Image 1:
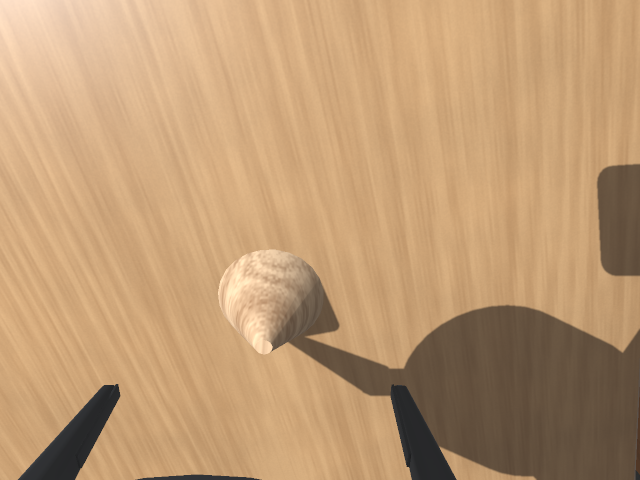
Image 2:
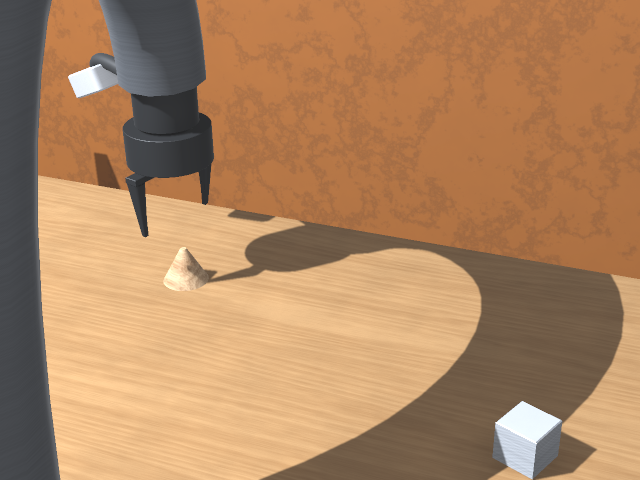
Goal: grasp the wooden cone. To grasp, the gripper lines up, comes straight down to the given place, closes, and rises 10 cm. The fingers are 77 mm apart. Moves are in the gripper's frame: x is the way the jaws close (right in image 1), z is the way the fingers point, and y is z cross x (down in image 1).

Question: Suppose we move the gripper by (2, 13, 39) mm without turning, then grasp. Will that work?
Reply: No

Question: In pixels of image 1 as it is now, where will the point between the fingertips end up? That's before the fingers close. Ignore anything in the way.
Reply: (272, 347)

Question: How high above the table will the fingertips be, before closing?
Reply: 25 mm
